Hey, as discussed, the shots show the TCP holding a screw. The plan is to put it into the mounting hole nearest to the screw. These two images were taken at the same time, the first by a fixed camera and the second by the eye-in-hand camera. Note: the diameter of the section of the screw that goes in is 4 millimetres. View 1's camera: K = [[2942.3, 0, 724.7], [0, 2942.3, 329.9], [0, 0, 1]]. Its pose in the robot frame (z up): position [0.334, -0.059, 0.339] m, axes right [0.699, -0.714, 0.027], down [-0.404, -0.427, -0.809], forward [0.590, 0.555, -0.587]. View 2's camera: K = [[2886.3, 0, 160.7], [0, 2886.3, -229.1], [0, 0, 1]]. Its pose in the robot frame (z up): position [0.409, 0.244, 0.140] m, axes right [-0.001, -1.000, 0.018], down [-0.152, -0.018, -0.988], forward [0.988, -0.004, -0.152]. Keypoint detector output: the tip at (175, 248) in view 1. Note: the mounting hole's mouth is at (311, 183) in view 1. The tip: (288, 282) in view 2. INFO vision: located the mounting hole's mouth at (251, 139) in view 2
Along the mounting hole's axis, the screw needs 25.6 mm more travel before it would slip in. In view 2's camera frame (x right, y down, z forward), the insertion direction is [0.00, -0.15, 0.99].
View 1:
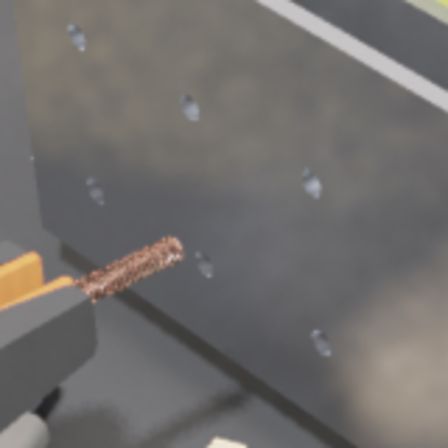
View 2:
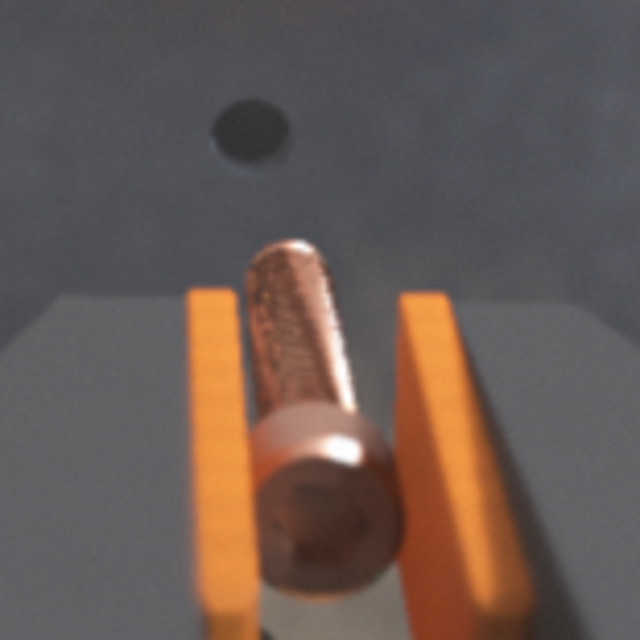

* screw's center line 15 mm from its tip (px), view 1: (89, 289)
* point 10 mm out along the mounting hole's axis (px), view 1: (258, 209)
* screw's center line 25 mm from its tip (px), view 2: (318, 508)
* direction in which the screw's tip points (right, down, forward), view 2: [0.00, -0.15, 0.99]
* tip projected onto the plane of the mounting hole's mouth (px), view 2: (267, 125)
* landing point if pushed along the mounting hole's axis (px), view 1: (314, 181)
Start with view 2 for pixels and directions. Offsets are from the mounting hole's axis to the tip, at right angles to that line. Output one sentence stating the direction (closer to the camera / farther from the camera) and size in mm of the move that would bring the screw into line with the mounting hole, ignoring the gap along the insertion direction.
Move it 0.6 mm farther from the camera.
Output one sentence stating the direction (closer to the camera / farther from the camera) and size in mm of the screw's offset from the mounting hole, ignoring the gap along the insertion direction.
The screw is 0.6 mm closer to the camera.
